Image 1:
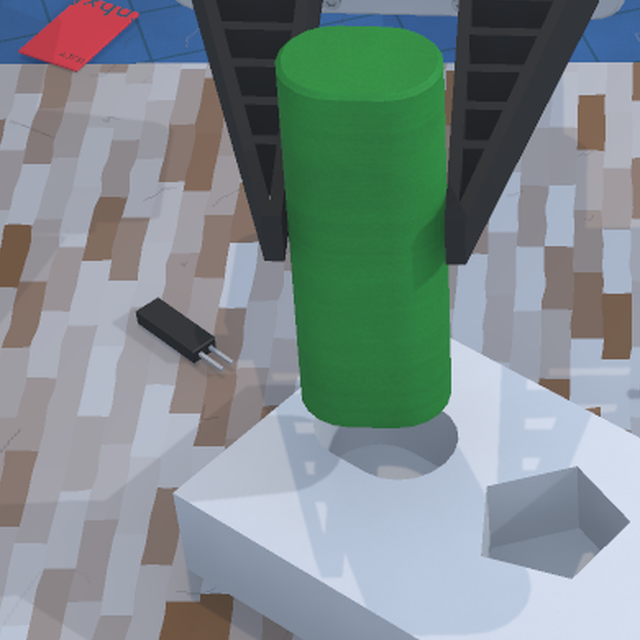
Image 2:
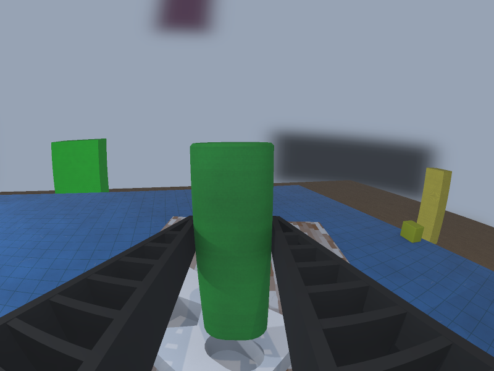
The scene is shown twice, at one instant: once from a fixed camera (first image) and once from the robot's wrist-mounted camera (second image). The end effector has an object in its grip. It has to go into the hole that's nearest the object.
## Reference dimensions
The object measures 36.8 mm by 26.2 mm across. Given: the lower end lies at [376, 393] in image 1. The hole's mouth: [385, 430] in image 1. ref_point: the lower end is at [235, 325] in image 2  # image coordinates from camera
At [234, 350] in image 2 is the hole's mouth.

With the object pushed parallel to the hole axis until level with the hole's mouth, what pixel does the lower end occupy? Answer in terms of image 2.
[235, 344]
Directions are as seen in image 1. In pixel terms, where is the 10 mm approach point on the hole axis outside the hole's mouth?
[382, 401]
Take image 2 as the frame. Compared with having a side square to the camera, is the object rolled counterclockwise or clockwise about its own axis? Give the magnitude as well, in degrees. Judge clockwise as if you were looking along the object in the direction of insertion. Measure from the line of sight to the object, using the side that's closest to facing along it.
4° clockwise
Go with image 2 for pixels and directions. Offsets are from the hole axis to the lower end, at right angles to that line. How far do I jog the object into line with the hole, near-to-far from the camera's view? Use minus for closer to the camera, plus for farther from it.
-5 mm
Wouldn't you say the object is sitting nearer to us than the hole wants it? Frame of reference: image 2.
No
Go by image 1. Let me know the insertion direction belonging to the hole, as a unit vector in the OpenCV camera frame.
[0.00, 0.73, 0.69]
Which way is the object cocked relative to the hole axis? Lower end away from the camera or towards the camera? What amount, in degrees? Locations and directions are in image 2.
1° towards
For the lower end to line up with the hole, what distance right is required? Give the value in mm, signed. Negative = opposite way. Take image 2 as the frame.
-1
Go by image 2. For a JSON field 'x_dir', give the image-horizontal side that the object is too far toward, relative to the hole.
right
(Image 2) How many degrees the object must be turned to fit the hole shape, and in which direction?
37° clockwise
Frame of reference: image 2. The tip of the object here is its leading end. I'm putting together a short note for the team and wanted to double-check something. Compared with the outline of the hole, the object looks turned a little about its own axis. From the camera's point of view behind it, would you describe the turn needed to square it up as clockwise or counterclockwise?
Clockwise
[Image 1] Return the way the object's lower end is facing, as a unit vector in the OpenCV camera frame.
[-0.04, 0.72, 0.70]
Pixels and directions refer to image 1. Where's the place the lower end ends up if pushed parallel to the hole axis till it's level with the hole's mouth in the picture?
[381, 444]
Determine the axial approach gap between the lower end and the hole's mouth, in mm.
18
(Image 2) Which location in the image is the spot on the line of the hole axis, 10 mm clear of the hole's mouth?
[234, 340]
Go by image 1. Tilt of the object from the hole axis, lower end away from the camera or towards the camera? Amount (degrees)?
1° away
